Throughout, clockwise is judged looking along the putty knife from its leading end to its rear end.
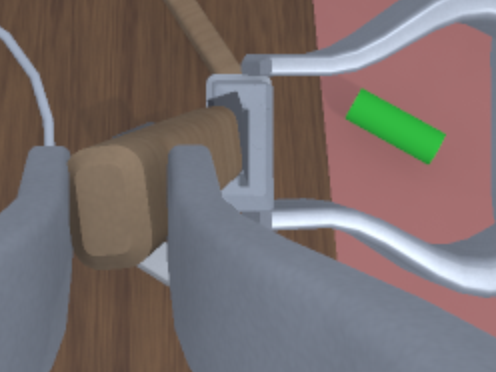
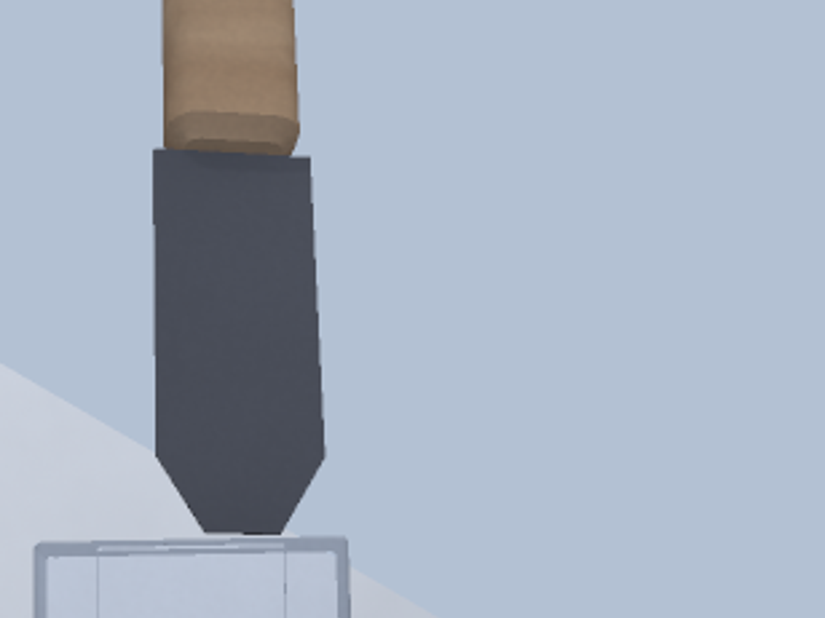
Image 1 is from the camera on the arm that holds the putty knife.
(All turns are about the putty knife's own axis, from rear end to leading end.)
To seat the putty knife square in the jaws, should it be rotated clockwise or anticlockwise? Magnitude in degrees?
7° anticlockwise
